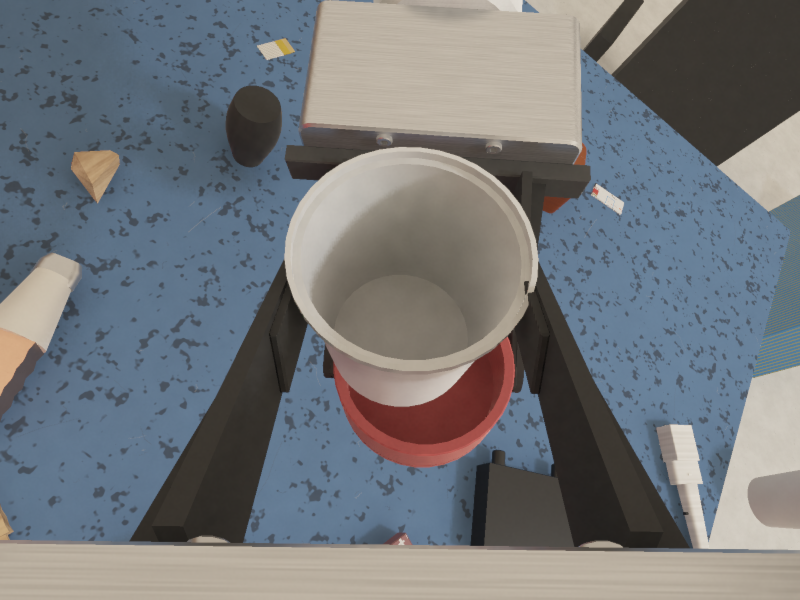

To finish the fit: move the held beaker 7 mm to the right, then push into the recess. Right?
No. Tilt the held beaker's tail end 2° to the left, pivoting on its leading end. Then make that move, and slide it straight in.

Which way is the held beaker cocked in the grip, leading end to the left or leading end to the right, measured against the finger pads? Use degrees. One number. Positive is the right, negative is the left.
-4

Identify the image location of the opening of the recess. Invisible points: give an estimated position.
(424, 362)

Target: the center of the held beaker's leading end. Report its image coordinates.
(400, 336)

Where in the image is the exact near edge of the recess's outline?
(417, 443)

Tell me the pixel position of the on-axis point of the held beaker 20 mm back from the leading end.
(404, 305)

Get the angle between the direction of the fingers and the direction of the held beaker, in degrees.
58

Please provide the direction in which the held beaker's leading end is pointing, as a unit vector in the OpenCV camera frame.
[-0.04, 0.40, 0.92]

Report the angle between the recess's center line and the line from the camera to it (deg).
18

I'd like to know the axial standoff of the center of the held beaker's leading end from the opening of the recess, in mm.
14

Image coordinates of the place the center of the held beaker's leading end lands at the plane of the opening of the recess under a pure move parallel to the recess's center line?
(400, 354)
